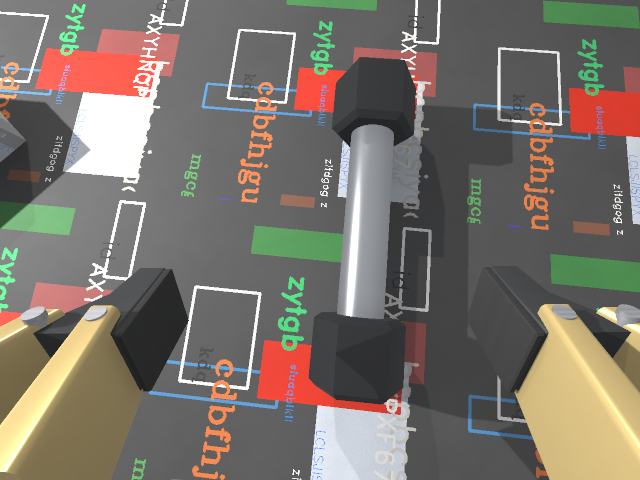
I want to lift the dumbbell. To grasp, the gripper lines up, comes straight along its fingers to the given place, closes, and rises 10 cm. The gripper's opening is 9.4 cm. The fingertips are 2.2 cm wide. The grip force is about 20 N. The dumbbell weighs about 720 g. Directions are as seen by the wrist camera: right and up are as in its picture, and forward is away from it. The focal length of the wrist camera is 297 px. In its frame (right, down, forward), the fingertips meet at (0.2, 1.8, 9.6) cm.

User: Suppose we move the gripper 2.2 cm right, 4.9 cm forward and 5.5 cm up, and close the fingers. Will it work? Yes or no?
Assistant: No

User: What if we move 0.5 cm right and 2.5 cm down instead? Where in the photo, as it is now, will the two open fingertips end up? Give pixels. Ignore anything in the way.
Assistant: (198, 373) and (490, 374)

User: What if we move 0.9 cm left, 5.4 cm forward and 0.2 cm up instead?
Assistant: (213, 270) and (400, 269)

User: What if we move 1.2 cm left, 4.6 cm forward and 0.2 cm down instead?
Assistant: (200, 280) and (396, 279)

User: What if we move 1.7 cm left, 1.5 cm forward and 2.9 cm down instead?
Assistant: (154, 363) and (405, 363)

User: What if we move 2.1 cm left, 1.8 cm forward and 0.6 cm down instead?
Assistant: (149, 303) and (395, 302)

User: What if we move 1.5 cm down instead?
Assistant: (181, 342) and (473, 342)

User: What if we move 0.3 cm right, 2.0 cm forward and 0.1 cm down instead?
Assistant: (212, 289) and (453, 288)
